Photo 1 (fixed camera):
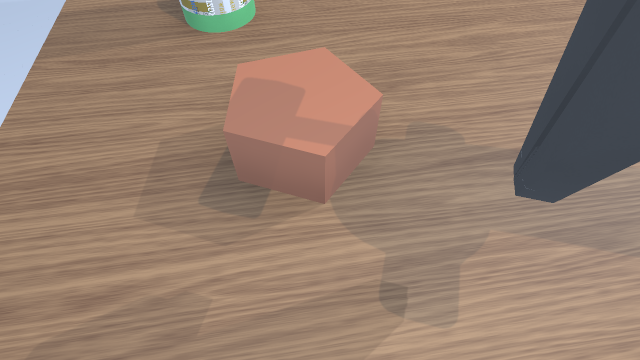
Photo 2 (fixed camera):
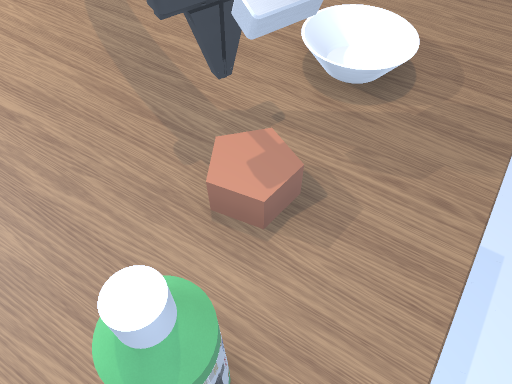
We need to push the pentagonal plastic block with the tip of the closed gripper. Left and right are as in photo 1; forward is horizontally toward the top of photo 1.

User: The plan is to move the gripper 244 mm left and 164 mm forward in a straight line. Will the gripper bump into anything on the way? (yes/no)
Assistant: no
